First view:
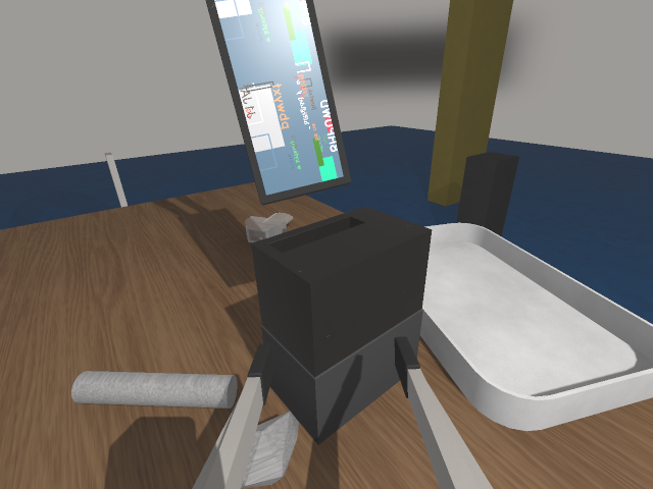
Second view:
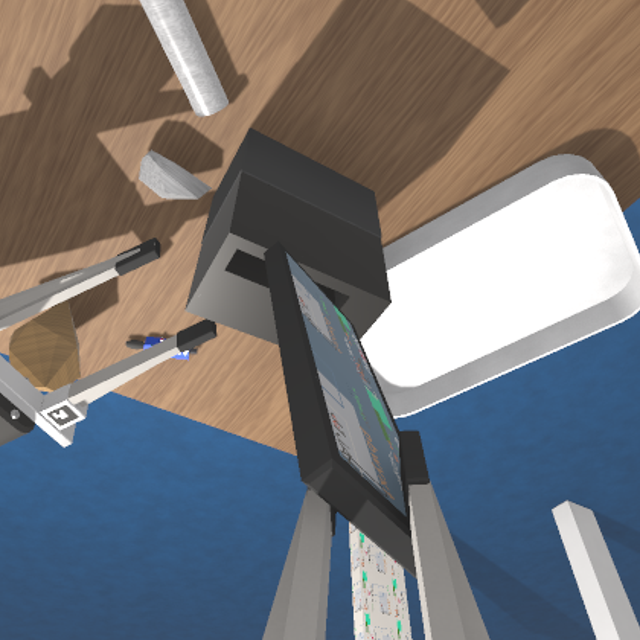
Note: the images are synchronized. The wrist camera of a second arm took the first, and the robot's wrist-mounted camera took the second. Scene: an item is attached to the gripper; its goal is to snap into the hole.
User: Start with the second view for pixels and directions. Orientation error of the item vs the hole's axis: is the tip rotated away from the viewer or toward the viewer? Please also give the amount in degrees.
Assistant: 16° away
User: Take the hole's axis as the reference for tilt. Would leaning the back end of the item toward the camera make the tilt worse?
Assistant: Yes
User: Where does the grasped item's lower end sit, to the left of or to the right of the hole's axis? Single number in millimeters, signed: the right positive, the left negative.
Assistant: 9.5
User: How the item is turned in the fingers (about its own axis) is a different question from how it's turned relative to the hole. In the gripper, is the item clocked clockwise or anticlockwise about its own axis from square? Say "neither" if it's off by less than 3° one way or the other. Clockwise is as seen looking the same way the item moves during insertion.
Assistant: anticlockwise
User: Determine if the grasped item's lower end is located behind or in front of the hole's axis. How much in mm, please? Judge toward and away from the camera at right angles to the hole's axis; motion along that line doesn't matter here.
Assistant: 12.1 mm in front
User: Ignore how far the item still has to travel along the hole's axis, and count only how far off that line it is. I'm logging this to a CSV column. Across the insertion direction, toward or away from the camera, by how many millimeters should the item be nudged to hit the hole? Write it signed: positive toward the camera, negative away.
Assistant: -12.1
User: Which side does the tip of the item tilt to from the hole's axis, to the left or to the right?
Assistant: left
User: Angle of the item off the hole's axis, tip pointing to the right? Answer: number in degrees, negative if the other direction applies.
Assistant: -7
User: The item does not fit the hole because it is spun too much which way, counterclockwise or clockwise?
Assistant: clockwise
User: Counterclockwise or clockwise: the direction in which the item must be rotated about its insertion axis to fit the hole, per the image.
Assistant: counterclockwise
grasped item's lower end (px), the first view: (306, 194)
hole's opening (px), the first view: (319, 232)
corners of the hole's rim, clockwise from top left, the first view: (268, 243), (350, 216), (365, 222), (282, 252)
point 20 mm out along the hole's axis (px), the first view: (318, 198)
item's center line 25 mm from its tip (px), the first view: (296, 150)
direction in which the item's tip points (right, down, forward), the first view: [0.22, 0.95, 0.21]
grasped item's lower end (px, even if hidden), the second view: (310, 289)
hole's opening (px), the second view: (289, 283)
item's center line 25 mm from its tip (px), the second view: (318, 316)
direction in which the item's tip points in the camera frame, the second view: [-0.21, -0.39, 0.90]
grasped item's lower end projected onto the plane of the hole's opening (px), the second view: (310, 264)
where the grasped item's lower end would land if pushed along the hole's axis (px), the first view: (308, 223)
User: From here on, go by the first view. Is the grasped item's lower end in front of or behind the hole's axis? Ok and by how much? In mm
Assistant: 14.0 mm behind
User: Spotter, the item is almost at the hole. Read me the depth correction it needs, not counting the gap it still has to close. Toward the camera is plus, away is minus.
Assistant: +14.0 mm
